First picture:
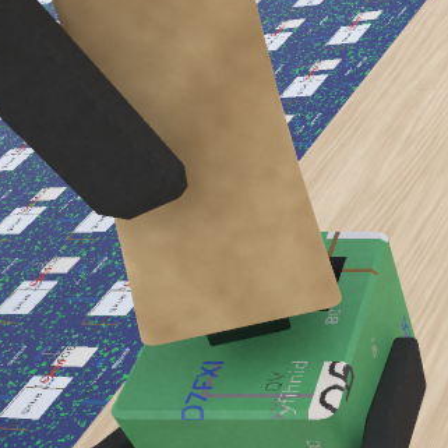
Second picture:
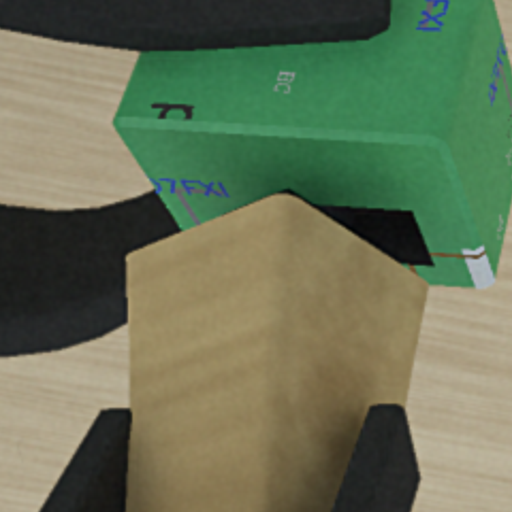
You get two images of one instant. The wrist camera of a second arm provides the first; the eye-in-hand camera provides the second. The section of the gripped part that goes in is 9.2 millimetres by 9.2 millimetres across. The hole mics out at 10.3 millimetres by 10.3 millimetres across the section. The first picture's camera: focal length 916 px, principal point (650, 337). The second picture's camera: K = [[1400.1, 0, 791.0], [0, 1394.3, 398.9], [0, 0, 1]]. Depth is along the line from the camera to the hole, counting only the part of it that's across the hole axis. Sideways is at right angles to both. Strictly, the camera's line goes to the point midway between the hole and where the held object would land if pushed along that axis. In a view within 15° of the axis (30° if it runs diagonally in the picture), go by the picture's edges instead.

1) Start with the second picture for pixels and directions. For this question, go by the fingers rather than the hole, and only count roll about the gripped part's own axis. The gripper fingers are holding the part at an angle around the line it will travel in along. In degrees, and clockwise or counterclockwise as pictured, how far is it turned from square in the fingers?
26 degrees, counterclockwise
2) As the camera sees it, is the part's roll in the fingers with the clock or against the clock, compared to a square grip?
against the clock
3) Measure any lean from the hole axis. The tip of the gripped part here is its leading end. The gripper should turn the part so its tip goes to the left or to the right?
So the tip goes to the right.
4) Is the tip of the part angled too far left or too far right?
Too far left
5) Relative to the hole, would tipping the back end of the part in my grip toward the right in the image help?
No
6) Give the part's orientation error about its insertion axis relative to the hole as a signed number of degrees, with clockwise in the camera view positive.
-26°
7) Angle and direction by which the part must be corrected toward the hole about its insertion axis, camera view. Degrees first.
26° clockwise
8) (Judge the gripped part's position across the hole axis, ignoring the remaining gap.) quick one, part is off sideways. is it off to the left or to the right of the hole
to the left
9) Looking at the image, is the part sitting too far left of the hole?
Yes
